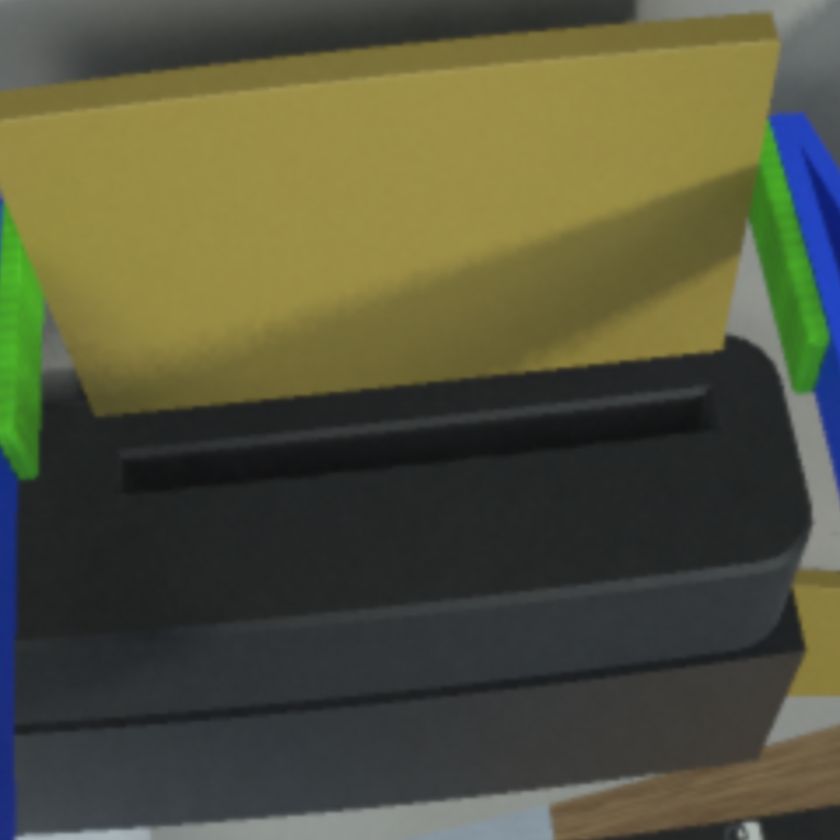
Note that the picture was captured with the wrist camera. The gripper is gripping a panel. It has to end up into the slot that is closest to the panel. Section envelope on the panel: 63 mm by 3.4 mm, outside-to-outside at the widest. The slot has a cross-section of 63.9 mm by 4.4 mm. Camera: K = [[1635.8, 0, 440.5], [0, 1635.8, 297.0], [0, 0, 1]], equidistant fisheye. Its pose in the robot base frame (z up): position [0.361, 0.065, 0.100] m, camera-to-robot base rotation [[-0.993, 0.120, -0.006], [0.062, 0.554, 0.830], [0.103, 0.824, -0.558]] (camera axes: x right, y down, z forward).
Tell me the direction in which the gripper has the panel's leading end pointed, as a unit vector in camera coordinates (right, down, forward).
[0.04, 0.56, 0.83]
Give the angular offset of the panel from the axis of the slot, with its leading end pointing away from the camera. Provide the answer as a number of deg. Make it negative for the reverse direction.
0
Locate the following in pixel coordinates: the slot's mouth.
[415, 442]
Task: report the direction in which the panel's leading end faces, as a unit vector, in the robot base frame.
[0.03, 1.00, 0.00]
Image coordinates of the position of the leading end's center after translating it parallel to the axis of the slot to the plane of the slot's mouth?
[415, 442]
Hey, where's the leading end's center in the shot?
[407, 370]
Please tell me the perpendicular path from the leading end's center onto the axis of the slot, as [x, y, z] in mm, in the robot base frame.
[0.0, 0.0, 0.0]
